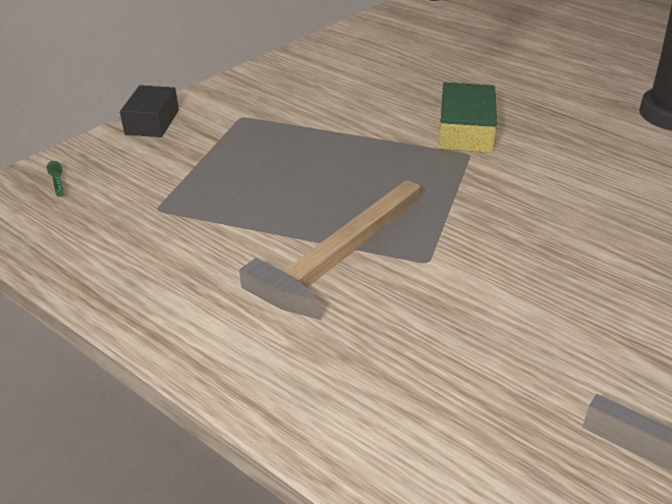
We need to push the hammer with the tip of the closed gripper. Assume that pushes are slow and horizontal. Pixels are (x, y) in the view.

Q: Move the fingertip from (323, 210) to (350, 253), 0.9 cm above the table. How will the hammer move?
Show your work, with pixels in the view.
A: In the view, it goes mostly down.
The center of mass is at (288, 279).
The push's line passes right of the center of mass.
Pushing down, right of the center of mass, turns it clockwise.
Answer: It slides, and turns clockwise by about 20° (seen from above).
